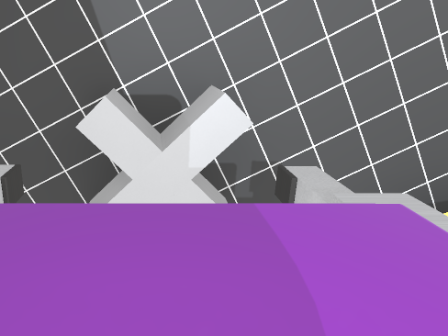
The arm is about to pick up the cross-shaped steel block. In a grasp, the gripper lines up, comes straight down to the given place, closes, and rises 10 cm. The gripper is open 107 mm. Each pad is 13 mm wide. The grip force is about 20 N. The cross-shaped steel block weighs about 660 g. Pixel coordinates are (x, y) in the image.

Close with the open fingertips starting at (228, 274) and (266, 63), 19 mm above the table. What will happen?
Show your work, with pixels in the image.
Way in: clear.
The fingers overlap it by 12 mm from their tips.
They meet a corner or a slope.
That's too steep for friction to hold.
Answer: It slips out as the fingers close.
